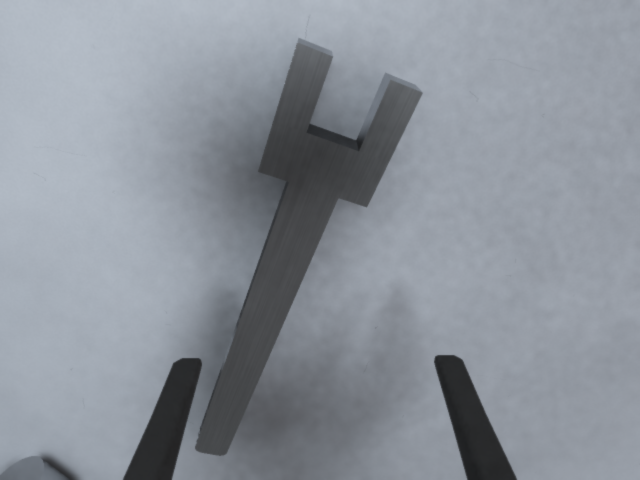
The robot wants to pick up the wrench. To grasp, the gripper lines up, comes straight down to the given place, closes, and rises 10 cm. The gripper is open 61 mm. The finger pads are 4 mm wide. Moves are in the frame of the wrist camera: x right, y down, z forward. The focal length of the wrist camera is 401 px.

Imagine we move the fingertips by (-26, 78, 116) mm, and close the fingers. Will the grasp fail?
Yes.

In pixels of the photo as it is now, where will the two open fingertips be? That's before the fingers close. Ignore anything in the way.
(216, 440) and (326, 438)

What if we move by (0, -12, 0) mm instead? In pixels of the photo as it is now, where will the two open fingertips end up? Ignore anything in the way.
(201, 315) and (434, 313)

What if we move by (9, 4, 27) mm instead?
(252, 350) and (437, 348)

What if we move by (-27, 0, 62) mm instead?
(181, 316) and (328, 315)
